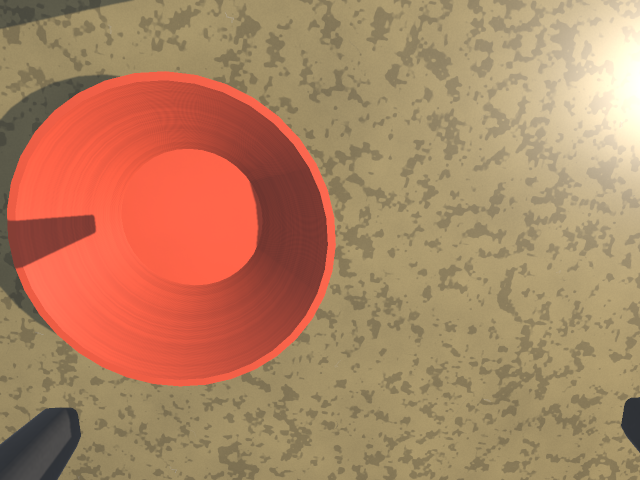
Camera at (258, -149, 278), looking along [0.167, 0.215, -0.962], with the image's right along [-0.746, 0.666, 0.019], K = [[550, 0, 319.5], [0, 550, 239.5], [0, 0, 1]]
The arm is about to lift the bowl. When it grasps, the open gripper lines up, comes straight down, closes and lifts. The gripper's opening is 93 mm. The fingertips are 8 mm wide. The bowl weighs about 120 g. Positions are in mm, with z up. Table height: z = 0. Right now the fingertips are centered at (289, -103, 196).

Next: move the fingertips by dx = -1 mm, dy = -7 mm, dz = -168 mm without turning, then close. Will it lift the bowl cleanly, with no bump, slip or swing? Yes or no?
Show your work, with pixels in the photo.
Open fingertips: (216, 196) and (417, 193)
Their height above the table: 27 mm
Way in: clear.
The fingers overlap it by 18 mm from their tips.
Width at the pads: 19 mm
Once gripped, the pads press on it about 30° from head-on.
Weight: about 120 g
Center of mass: (185, 226), 63 mm horizontally from the middle of where it's gripped
That's more twist than the pads can resist.
Answer: No
